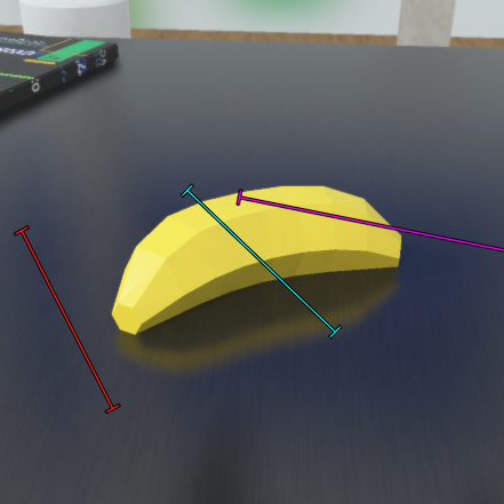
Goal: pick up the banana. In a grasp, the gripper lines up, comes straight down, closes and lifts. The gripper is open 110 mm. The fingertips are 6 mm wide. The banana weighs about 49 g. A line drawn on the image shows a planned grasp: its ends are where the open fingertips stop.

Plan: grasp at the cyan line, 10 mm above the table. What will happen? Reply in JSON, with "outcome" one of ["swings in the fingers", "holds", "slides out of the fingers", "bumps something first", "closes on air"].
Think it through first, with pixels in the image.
Open fingertips: [187, 190] and [335, 331]
Way in: clear.
The fingers overlap it by 17 mm from their tips.
Width at the pads: 31 mm
Once gripped, the pads press on it head-on.
Weight: about 49 g
Center of mass: [256, 244], 4 mm horizontally from the middle of where it's gripped
The pads can hold that.
Answer: {"outcome": "holds"}
